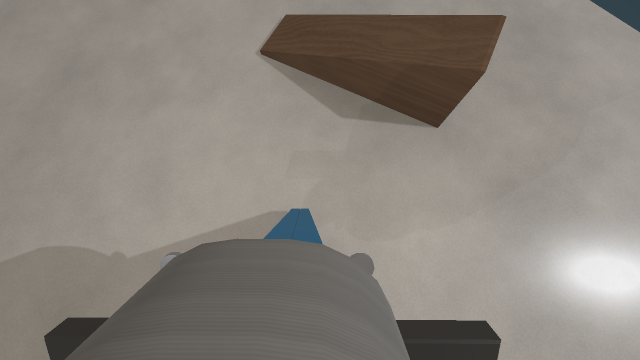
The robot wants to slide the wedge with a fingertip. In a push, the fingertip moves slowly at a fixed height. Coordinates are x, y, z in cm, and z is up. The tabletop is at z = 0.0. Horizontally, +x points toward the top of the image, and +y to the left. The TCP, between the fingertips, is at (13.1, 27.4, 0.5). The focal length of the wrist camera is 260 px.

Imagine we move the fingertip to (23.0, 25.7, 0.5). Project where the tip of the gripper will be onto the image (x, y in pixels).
(332, 51)

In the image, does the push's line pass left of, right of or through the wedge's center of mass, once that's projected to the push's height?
Left of it

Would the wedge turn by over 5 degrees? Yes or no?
Yes
